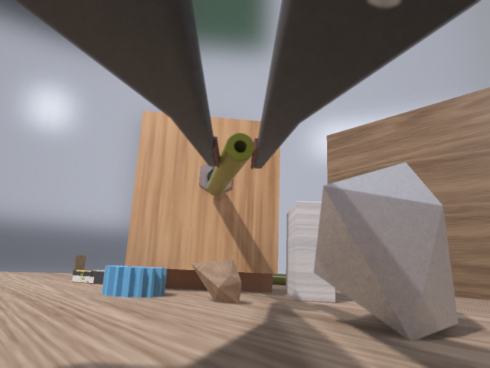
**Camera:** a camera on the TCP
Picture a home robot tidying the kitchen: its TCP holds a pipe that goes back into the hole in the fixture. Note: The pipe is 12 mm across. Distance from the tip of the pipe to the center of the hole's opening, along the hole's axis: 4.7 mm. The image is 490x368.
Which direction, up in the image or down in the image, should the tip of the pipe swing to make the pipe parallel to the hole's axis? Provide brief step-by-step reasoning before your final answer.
Tip at (215, 187)
50 mm back along its center line: (223, 174)
If it were straight, that would be at (220, 169)
The difference has a component of 4.5 px down in the image
At about 1.67 px/mm, that's 4.5 / 1.67 = 2.7 mm
Its rear end leans asin(2.7 / 50) = 3° that way, so its tip points up in the image
=> down
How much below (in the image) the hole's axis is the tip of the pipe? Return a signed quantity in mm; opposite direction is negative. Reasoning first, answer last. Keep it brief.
Tip at (215, 187), hole at (215, 176)
Gap along the axis ≈ 4.7 mm
Pushed straight in, it lands at (214, 188)
Its miss has a component of 12.2 px down in the image
Scale that way ≈ 1.33 px/mm
Offset = 12.2 / 1.33 = 9.2 mm
=> 9.2
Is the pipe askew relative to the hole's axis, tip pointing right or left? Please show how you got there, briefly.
Tip at (215, 187)
50 mm back along its center line: (223, 174)
If it were straight, that would be at (220, 169)
The difference has a component of 3.0 px right
At about 1.72 px/mm, that's 3.0 / 1.72 = 1.7 mm
Its rear end leans asin(1.7 / 50) = 2° that way, so its tip points left
=> left
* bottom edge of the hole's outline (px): (215, 185)
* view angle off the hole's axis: 14 deg
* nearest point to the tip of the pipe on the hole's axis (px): (216, 175)
